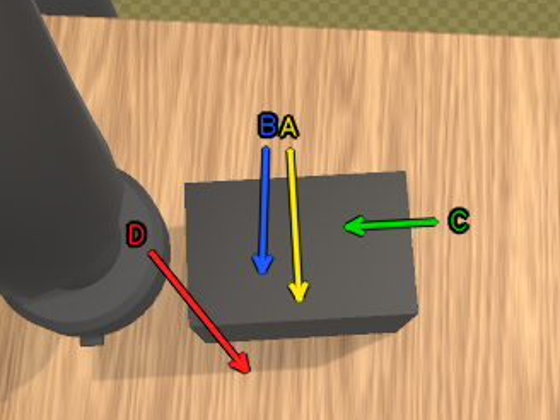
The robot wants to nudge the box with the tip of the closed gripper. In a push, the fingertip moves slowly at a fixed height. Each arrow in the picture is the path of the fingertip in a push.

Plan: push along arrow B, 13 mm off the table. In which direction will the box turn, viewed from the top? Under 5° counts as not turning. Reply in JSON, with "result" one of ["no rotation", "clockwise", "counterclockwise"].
{"result": "counterclockwise"}
